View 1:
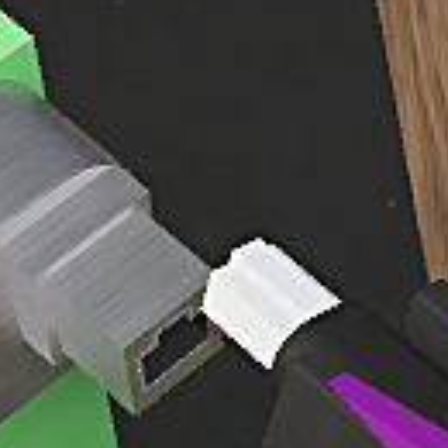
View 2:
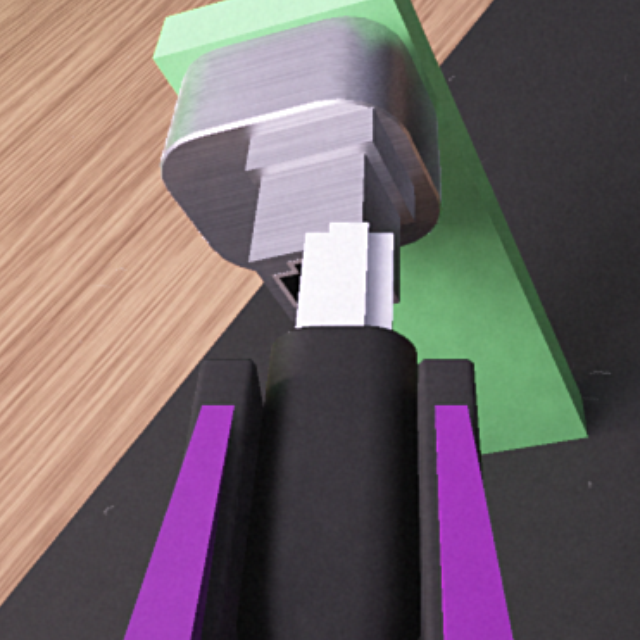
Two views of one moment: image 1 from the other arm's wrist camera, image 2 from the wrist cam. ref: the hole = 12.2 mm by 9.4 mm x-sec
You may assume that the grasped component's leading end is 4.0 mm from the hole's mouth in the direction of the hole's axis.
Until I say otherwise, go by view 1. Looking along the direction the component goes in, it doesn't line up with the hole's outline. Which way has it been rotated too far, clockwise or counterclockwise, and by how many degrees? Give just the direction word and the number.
clockwise 19
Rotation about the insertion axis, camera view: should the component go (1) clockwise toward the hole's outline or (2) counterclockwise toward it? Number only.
2
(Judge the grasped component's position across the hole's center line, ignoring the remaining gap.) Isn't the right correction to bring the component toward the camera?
No
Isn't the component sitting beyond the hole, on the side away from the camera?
No
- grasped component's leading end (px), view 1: (236, 276)
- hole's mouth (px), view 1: (175, 347)
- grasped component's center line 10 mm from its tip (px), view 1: (287, 320)
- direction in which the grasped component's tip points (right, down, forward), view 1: [-0.69, -0.66, 0.30]
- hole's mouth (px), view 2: (326, 282)
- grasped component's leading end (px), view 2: (350, 246)
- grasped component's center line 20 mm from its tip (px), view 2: (342, 390)
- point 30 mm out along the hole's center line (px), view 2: (310, 498)
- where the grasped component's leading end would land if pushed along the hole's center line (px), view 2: (351, 222)
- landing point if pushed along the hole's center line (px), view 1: (216, 259)
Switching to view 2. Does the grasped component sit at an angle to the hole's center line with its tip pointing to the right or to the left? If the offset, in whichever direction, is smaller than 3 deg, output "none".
none
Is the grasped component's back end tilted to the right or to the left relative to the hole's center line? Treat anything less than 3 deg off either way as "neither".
neither
